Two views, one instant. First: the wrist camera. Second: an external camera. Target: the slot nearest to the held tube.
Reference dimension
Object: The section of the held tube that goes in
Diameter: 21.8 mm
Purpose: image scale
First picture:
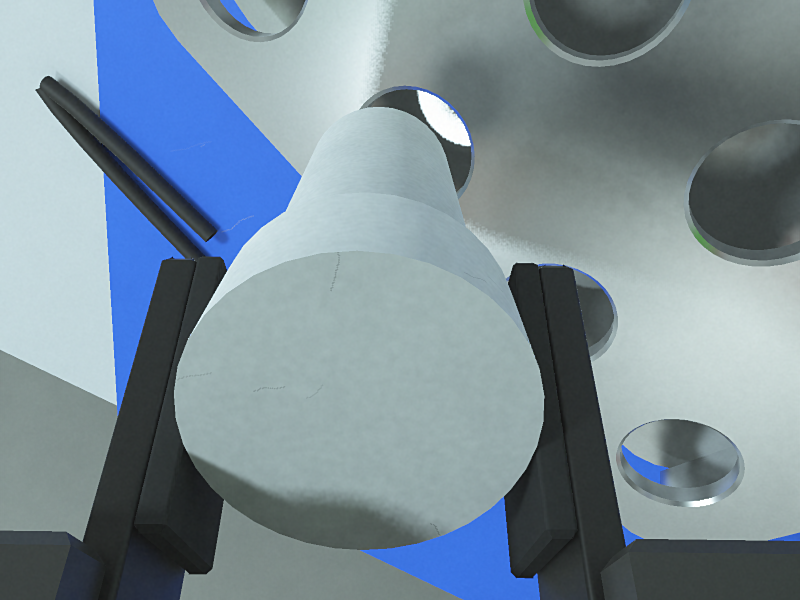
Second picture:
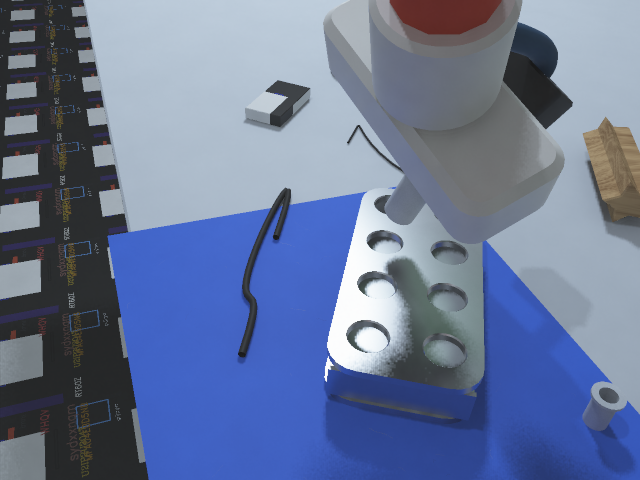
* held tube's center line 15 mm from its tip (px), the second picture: (408, 199)

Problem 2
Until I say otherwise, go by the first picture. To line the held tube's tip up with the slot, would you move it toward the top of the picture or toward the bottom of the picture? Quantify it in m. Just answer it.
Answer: 0.0052 m down
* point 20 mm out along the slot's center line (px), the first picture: (372, 191)
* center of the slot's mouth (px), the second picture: (384, 241)
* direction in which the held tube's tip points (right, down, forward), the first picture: [-0.01, -0.46, 0.89]
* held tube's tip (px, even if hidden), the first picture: (379, 176)
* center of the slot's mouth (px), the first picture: (409, 154)
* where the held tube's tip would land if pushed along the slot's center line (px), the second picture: (393, 242)

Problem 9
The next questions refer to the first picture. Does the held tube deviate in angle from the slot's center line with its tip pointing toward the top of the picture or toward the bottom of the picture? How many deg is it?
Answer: 5° down

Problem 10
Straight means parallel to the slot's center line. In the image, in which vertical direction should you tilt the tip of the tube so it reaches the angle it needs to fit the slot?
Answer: Up
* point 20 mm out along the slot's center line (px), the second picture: (388, 219)
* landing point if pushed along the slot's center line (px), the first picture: (427, 130)
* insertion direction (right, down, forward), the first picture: [0.33, -0.50, 0.80]

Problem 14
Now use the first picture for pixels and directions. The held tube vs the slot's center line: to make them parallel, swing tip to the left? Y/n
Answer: no

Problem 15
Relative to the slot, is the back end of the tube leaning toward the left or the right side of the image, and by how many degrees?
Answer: Toward the right side, 20 degrees
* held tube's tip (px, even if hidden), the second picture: (398, 213)
